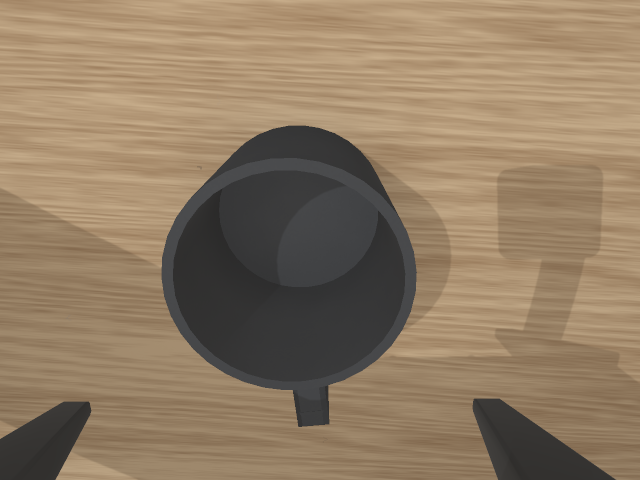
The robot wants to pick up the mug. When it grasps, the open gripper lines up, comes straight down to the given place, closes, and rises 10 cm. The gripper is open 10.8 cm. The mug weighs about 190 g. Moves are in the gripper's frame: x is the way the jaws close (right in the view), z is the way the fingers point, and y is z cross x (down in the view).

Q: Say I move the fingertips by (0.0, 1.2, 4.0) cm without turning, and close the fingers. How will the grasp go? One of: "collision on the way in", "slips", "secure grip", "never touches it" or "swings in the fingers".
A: secure grip

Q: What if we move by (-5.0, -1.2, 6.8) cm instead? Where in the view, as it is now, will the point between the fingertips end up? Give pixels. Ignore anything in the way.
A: (169, 269)

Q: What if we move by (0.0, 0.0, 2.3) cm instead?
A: (286, 358)

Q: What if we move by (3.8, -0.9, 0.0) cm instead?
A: (417, 376)

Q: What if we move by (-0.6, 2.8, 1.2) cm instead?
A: (267, 450)

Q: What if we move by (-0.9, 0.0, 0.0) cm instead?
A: (248, 405)

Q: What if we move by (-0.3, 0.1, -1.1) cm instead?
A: (268, 438)

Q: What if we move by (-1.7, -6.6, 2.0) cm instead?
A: (216, 159)

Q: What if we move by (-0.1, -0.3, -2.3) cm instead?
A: (268, 457)
